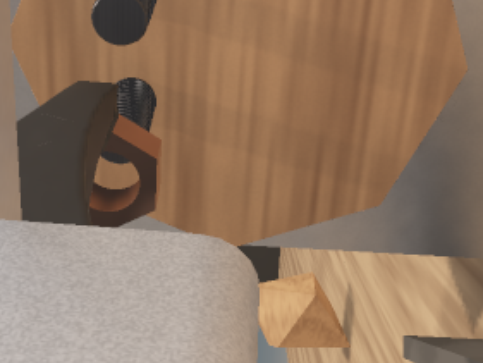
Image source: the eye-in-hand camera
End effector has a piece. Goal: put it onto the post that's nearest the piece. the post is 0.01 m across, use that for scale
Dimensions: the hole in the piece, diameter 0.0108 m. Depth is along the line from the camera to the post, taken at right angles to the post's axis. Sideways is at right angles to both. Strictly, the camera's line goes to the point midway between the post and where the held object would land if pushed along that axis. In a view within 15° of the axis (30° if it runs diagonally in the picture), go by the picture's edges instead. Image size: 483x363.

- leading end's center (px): [114, 161]
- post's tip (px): [118, 141]
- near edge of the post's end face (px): [126, 119]
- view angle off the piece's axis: 25°
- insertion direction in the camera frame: [-0.02, -0.44, 0.90]
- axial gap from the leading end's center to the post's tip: 0.011 m
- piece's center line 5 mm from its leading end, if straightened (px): [109, 174]

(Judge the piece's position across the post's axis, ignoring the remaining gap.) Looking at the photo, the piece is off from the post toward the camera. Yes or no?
Yes

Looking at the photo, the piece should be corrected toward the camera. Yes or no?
No

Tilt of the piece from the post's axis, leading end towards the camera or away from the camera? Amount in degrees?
3° away

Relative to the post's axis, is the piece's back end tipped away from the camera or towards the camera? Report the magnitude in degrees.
3° towards
